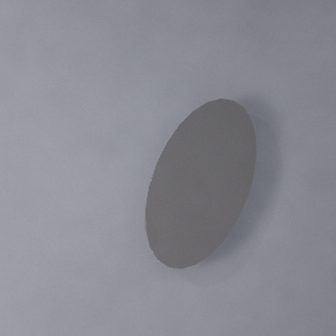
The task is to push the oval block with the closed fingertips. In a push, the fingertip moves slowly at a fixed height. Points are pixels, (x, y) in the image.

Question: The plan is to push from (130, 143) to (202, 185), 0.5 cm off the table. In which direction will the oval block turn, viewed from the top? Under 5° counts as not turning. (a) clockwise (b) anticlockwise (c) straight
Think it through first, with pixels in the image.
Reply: In the image, it goes mostly right.
The center of mass is at (199, 183).
The push's line passes through the center of mass.
Pushing right, through the center of mass, slides it with almost no turn.
Answer: c
